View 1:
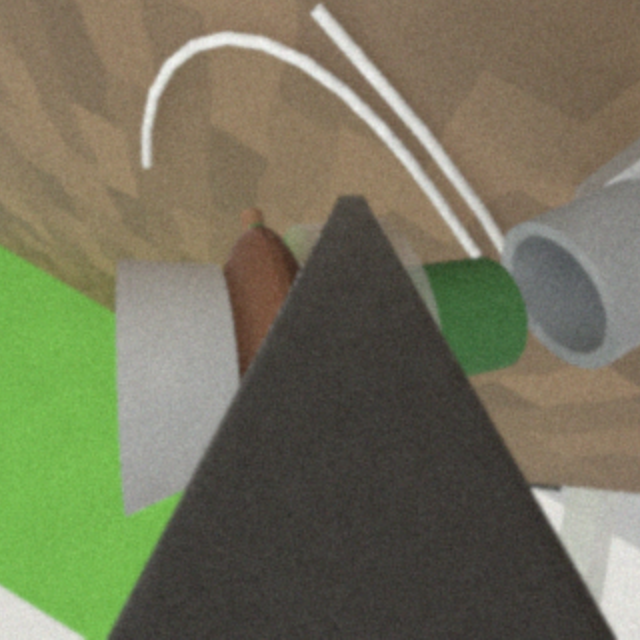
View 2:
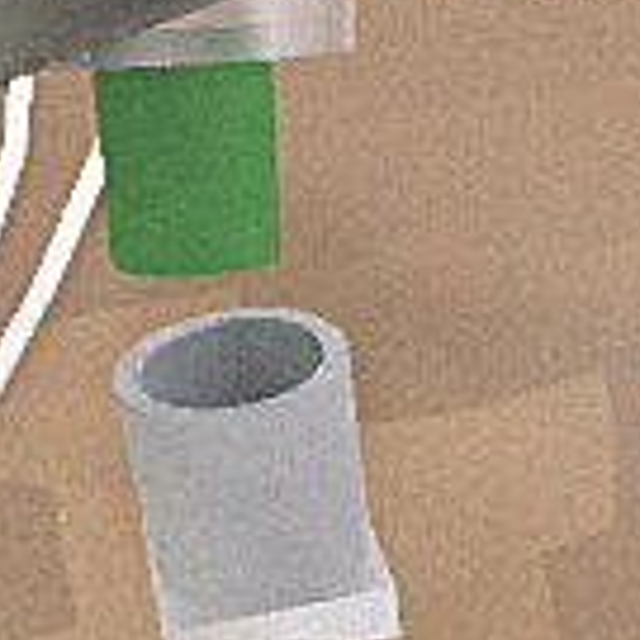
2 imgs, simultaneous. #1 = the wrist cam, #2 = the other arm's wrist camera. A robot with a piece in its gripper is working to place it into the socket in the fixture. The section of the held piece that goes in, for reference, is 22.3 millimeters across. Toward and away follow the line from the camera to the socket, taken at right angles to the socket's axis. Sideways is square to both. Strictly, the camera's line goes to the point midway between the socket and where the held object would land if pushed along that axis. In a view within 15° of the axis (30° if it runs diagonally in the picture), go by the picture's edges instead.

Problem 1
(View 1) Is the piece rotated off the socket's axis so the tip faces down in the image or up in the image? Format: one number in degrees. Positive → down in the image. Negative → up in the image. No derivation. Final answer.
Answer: +13
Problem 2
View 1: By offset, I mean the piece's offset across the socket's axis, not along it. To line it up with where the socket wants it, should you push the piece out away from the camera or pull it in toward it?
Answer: Pull in
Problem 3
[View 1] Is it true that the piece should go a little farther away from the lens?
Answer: No
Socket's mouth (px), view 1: [553, 294]
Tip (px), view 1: [493, 310]
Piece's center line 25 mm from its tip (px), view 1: [384, 330]
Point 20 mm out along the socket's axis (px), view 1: [478, 333]
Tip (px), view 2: [197, 261]
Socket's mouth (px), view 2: [230, 360]
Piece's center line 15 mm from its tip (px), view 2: [188, 139]
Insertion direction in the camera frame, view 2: [0.12, 0.77, 0.63]
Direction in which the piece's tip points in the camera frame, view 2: [0.05, 0.90, 0.43]
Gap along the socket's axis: 13.4 mm
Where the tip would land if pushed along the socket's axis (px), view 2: [213, 355]
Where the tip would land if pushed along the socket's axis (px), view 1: [541, 285]
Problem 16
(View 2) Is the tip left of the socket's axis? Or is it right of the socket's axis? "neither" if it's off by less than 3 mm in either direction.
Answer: neither
